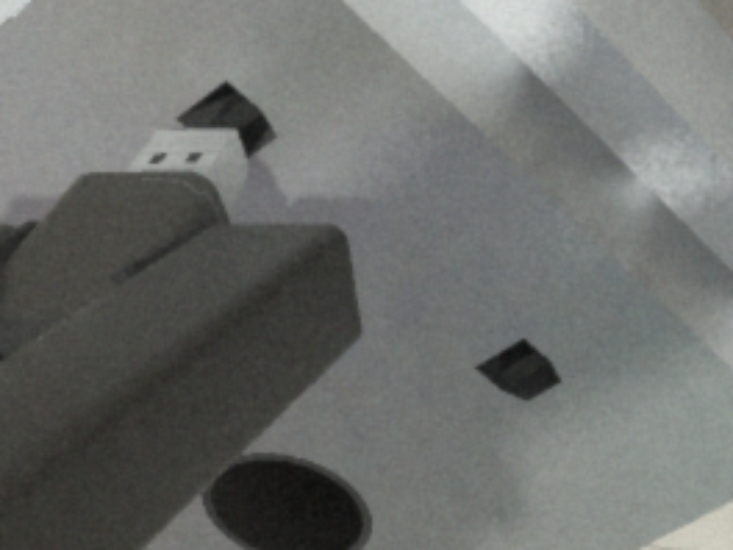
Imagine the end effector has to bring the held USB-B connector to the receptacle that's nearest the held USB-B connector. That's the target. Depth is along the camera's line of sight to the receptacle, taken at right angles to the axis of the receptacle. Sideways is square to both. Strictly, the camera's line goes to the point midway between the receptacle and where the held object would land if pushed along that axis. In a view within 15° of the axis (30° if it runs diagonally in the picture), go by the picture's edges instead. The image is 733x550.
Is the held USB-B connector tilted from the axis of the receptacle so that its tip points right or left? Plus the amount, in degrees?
1° left

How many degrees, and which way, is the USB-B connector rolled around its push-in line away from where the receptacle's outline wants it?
35° clockwise.

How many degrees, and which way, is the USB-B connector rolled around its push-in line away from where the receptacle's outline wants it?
35° clockwise.

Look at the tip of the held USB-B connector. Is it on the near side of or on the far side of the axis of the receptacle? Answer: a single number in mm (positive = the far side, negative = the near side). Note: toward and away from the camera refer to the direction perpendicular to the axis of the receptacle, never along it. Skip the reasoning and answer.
2.8

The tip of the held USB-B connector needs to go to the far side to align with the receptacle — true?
No

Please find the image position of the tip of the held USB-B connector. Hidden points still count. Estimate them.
x=208, y=157

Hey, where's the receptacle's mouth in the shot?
x=230, y=125

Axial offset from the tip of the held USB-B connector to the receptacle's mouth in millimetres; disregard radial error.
3.0 mm

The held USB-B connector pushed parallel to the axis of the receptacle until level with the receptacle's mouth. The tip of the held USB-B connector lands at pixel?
x=220, y=142

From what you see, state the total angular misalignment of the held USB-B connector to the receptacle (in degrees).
2
